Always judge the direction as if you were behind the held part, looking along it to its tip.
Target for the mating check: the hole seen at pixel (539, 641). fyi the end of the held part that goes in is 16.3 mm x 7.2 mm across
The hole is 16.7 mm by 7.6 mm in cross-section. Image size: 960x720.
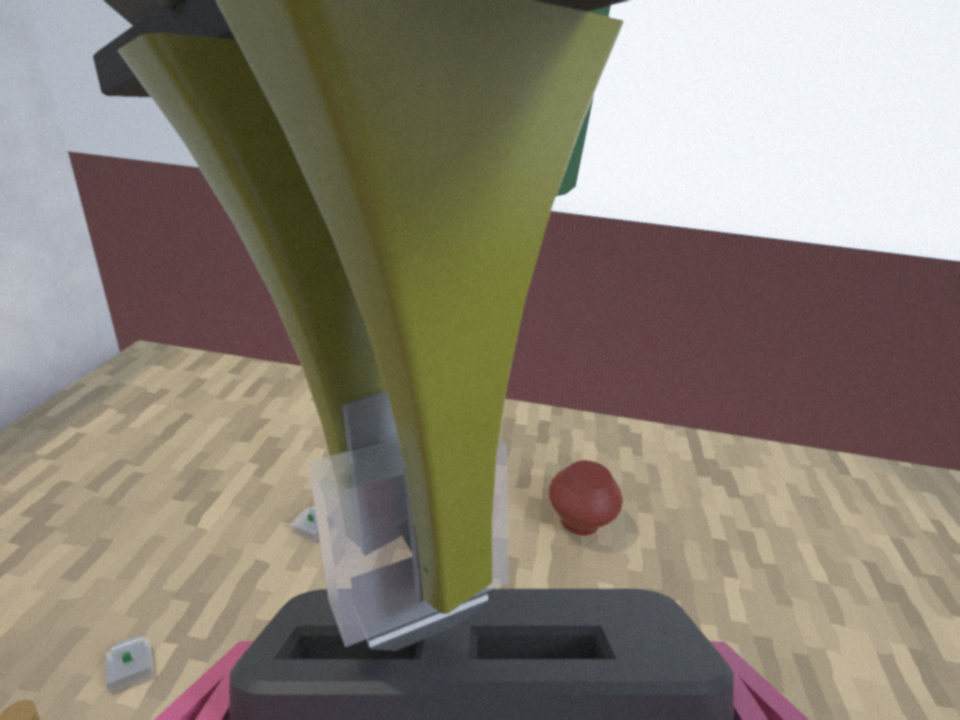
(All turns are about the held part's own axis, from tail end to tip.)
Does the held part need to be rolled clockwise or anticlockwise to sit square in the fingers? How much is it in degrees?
16° anticlockwise
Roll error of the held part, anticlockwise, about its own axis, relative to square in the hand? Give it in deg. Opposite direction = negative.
-16
